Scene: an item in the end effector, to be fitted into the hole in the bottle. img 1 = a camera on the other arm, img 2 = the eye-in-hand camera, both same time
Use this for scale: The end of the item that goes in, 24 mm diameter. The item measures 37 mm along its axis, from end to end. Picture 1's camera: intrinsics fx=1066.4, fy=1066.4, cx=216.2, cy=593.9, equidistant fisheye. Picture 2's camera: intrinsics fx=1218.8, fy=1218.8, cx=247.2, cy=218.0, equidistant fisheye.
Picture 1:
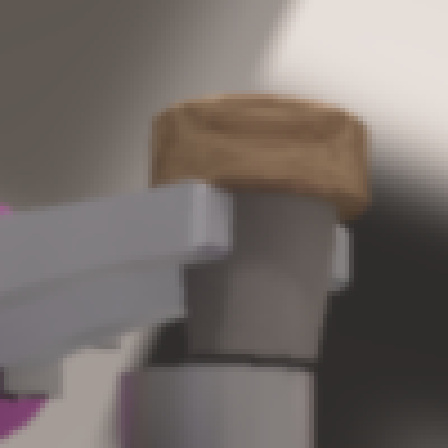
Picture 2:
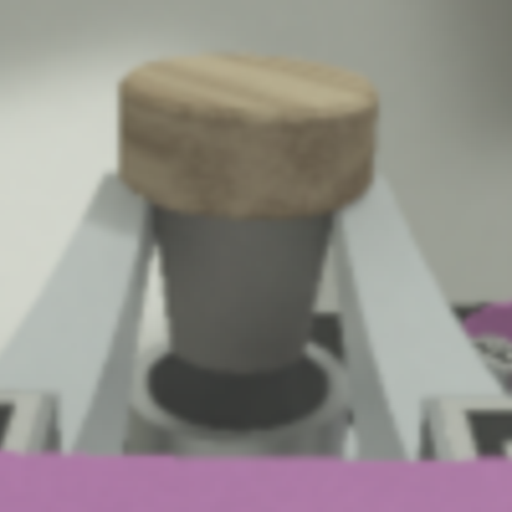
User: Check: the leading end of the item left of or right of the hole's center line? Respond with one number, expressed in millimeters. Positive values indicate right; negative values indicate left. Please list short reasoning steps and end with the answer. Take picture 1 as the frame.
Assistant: Tip at [252, 358], hole at [216, 374]
Gap along the axis ≈ 2.2 mm
Pushed straight in, it lands at [252, 372]
Its miss has a component of 35.8 px right
Scale that way ≈ 6.52 px/mm
Offset = 35.8 / 6.52 = 5.5 mm
Answer: 5.5

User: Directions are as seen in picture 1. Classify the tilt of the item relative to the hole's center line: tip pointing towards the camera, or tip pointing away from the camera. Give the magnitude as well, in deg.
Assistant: Away, 3 degrees

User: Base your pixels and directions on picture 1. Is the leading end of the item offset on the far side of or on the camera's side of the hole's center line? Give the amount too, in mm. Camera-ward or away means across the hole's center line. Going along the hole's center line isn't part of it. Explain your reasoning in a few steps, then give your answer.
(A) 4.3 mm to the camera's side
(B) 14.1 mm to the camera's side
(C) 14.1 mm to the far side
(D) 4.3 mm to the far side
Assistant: Picture 1: tip at [252, 358], hole at [216, 374]
Picture 2: tip at [237, 341], hole at [237, 381]
Let g be the gap along the axis, d the offset away from picture 1's camera, and s the offset to the right in picture 1
s ≈ 5.5 mm
In picture 1 it looks 2.5 mm out along the axis: 1.0 g - 0.09 d = 2.5
In picture 2 it looks -0.2 mm across the axis (right is positive): -0.77 d - 0.64 s = -0.2
Solving: g = 2.1 mm, d = -4.3 mm
Answer: A
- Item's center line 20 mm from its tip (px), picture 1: [257, 229]
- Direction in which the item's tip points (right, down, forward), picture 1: [-0.04, 0.98, 0.17]
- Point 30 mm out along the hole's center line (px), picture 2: [243, 170]
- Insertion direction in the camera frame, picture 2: [-0.03, 0.92, 0.39]
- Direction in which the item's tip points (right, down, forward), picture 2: [-0.04, 0.94, 0.33]
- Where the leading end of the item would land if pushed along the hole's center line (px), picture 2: [237, 355]
